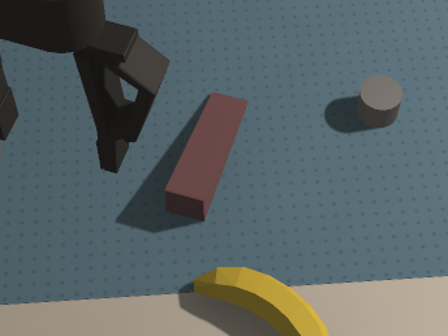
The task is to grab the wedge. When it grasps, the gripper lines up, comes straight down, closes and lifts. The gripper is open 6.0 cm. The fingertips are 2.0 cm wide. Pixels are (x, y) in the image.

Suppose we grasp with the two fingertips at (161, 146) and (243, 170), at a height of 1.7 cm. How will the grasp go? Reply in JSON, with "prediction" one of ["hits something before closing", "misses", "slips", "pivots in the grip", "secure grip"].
{"prediction": "secure grip"}
